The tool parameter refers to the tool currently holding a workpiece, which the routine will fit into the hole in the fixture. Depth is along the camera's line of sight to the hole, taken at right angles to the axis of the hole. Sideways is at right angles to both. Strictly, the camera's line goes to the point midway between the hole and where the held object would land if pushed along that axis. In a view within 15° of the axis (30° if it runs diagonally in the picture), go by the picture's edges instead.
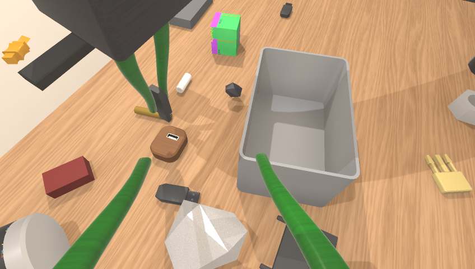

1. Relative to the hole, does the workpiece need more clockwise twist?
No.
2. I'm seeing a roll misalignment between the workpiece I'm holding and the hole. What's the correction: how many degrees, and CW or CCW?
11° CCW
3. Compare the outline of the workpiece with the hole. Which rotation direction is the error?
Clockwise
